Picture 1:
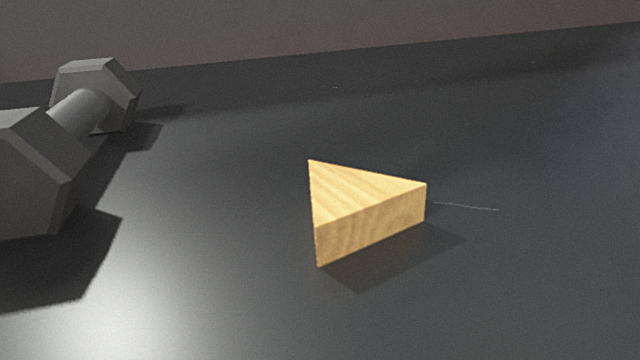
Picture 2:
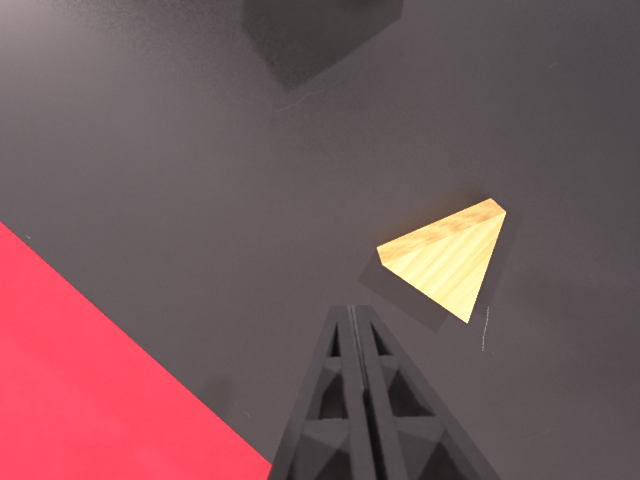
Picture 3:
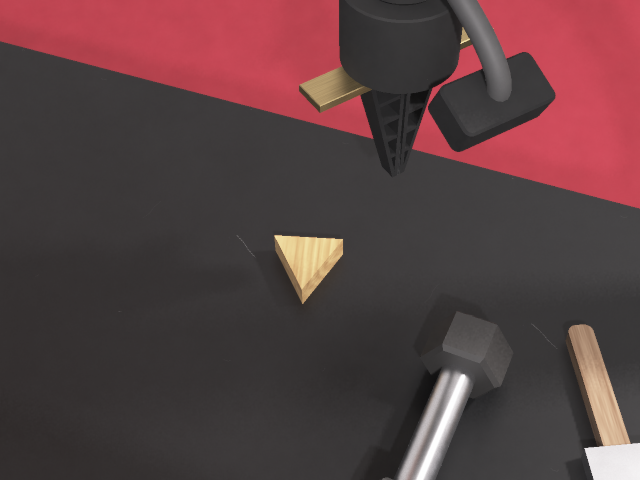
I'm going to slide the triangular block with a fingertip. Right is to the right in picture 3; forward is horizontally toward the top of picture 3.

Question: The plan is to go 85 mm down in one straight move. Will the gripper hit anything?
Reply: No.
